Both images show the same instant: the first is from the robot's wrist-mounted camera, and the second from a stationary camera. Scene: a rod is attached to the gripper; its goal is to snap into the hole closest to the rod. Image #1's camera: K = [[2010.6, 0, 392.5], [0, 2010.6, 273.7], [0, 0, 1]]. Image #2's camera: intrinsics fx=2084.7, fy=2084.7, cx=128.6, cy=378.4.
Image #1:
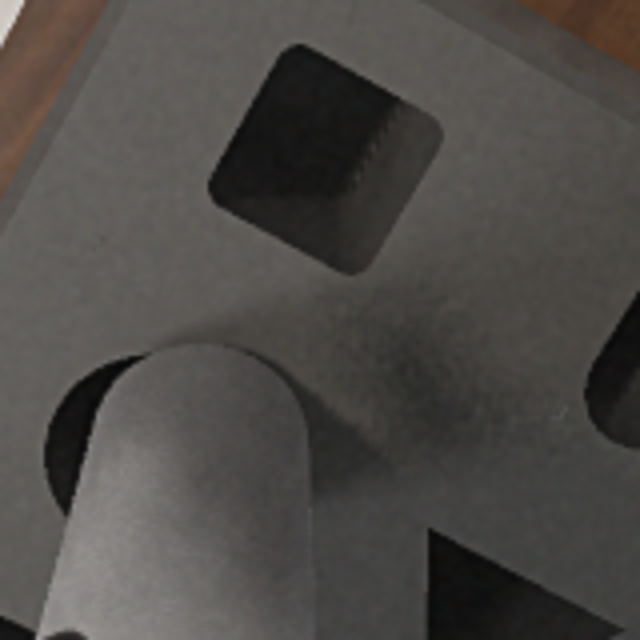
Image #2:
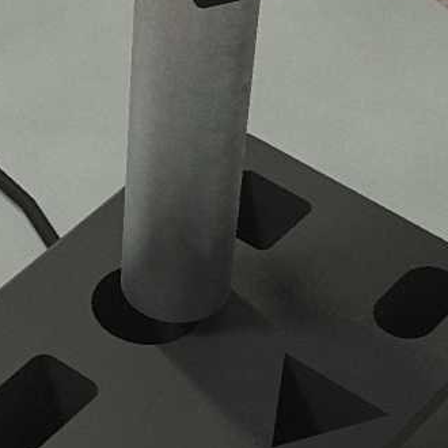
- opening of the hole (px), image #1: [153, 458]
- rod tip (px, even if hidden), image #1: [201, 443]
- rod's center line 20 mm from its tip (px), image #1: [191, 523]
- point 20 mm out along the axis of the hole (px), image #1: [139, 538]
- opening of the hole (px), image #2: [147, 303]
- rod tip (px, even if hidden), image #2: [175, 286]
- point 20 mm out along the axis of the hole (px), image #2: [152, 226]
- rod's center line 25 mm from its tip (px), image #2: [182, 188]
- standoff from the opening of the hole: 2.9 mm
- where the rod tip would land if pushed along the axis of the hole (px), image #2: [174, 297]
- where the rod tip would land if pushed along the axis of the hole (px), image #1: [202, 432]
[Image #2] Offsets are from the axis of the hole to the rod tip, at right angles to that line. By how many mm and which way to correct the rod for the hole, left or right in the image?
5.0 mm left
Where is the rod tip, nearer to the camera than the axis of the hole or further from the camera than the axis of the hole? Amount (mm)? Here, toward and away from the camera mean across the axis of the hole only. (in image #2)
2.1 mm further
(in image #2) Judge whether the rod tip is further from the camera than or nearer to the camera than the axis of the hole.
further
